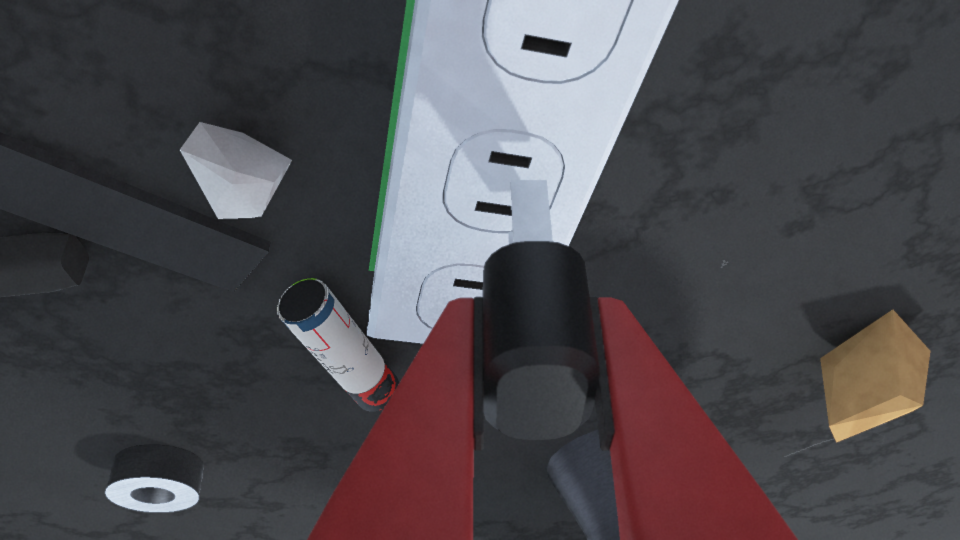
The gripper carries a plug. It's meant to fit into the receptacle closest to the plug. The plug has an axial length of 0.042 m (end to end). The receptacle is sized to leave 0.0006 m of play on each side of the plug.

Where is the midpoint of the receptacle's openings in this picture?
[502, 185]
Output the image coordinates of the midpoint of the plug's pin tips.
[526, 208]
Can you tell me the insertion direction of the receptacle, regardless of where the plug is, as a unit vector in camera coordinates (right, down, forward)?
[0.00, -0.77, 0.64]
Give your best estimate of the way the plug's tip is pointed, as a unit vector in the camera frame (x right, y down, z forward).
[0.00, -0.74, 0.68]
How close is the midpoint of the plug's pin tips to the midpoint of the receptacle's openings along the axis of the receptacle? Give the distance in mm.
5 mm
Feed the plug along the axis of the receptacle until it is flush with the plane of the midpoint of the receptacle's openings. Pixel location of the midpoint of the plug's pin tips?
[525, 189]
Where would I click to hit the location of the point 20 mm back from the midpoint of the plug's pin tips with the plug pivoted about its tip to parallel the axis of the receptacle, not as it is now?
[531, 294]
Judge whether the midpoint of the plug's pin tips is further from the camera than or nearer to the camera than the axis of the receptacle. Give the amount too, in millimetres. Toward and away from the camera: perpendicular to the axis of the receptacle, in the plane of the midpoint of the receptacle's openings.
Further, 2 mm
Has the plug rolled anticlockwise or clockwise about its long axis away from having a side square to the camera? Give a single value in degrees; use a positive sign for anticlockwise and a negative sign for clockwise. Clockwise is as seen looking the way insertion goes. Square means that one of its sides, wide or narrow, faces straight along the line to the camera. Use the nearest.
-6
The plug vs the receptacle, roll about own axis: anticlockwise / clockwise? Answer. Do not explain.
Anticlockwise
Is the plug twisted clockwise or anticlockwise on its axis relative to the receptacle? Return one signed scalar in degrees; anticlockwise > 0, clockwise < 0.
+12
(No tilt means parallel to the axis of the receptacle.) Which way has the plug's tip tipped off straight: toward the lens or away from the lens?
Away from the lens, by 3°.
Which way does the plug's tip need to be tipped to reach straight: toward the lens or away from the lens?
Toward the lens, by 3°.
